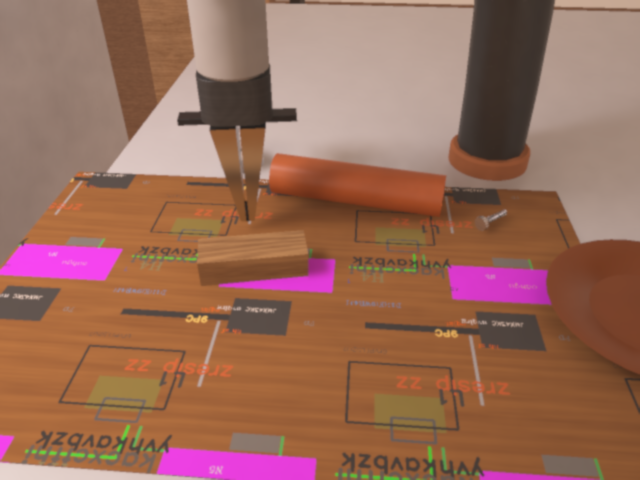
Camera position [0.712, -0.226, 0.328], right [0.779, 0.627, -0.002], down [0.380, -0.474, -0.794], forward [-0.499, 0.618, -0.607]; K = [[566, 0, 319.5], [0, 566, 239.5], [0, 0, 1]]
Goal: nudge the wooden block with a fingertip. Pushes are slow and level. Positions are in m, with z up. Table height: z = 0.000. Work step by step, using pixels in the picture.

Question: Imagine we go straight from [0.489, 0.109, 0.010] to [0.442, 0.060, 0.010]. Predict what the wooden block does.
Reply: Center of mass: [253, 257]
Path: [360, 250] to [285, 257]
The line of the push goes through the center of mass.
That leaves almost no lever to turn it.
Answer: It slides along with almost no turn.
